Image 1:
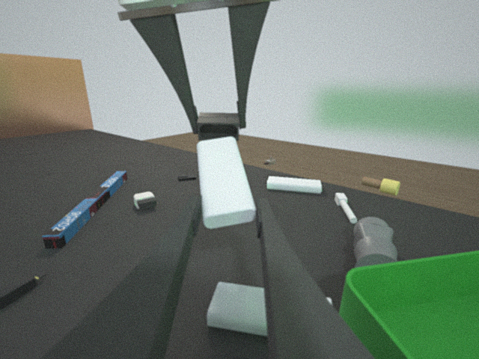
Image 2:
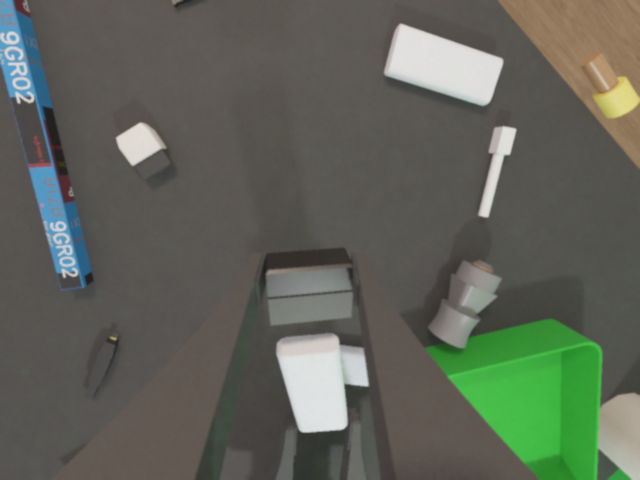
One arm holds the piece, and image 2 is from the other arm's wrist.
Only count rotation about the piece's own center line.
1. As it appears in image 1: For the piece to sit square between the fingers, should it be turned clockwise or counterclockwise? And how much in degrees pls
5.8° clockwise
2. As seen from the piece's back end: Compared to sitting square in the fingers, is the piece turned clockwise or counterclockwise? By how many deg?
5.8° counterclockwise
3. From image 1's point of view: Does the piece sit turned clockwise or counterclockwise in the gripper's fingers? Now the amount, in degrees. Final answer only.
5.8° counterclockwise
